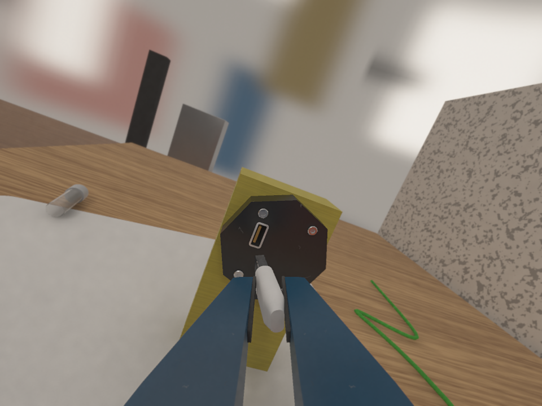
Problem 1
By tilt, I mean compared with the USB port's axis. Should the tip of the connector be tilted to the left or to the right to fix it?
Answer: The tip should be tilted to the right.
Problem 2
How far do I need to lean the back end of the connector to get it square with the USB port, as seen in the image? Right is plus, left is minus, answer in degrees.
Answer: -7°
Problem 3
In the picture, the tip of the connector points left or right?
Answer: left
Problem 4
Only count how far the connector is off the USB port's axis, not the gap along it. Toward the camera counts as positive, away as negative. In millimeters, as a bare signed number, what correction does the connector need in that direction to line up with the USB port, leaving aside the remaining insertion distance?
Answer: 9.0
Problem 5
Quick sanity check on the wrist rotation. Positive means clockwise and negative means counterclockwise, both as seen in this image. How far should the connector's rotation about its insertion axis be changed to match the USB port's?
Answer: 21°
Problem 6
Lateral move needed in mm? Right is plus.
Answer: 1.1 mm
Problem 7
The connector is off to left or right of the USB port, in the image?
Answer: Left
